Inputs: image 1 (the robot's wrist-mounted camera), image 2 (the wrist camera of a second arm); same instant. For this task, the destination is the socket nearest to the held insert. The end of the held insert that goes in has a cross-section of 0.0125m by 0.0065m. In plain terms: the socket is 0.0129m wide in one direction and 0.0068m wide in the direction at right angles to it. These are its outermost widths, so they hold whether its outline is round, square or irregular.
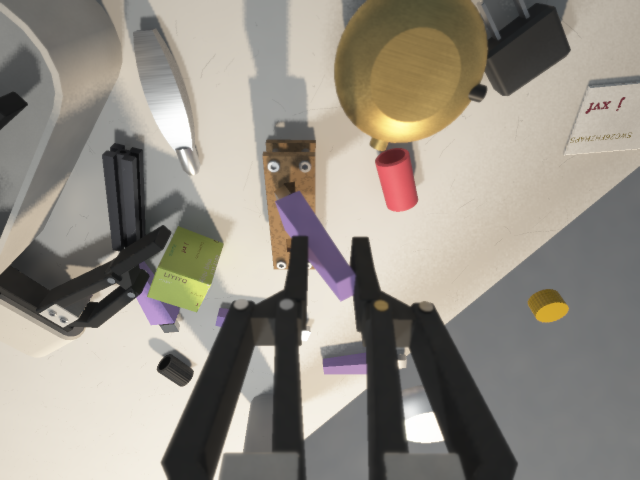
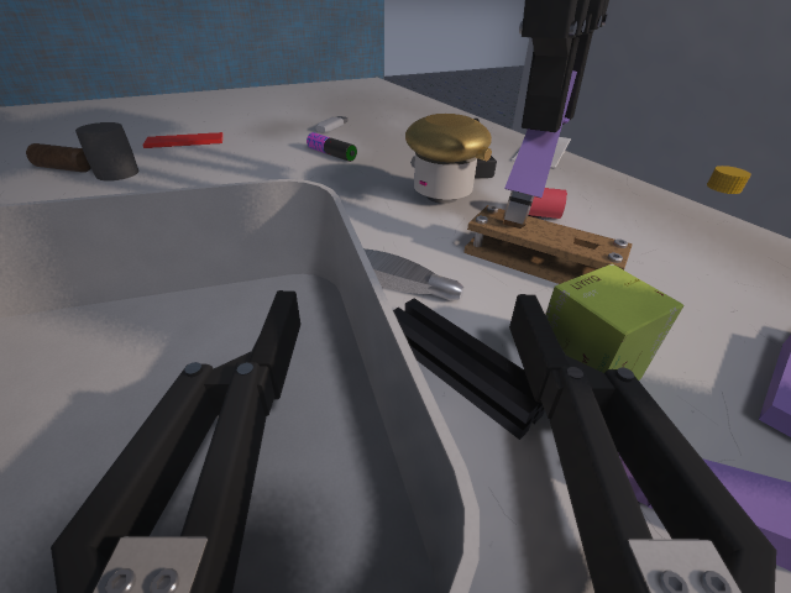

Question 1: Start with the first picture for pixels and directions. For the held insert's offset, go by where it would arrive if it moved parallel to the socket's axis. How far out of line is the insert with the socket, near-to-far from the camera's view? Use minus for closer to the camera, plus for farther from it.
+1.3 mm
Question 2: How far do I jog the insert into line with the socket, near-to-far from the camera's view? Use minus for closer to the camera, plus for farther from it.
-1.3 mm
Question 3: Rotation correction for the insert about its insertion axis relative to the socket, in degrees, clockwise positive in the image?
+12.2
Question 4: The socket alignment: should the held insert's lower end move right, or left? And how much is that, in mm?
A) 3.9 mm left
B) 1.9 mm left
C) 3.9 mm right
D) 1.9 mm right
C
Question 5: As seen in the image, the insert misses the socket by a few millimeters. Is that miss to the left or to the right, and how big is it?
To the left, 3.9 mm
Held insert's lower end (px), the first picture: (281, 196)
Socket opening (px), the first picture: (289, 191)
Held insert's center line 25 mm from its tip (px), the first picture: (299, 220)
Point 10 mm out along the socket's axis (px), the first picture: (288, 201)
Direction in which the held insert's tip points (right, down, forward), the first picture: [-0.43, -0.57, 0.70]
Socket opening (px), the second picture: (513, 223)
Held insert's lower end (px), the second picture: (513, 221)
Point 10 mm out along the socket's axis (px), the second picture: (517, 207)
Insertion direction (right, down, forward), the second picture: [-0.02, 0.79, 0.61]
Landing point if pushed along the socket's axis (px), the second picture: (512, 227)
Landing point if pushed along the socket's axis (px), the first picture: (281, 192)
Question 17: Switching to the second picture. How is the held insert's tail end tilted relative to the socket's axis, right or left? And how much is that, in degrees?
6.0° right
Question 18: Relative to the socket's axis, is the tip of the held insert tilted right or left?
Left
